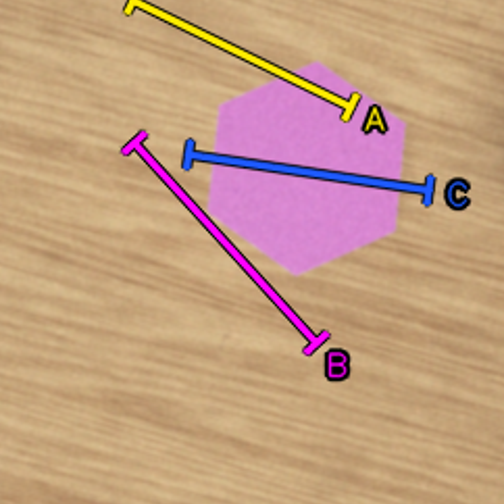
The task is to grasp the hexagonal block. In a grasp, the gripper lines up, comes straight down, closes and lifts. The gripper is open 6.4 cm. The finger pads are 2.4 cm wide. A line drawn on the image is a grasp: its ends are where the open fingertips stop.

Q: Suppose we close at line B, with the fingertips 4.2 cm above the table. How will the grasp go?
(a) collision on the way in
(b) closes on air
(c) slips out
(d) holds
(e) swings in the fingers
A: b
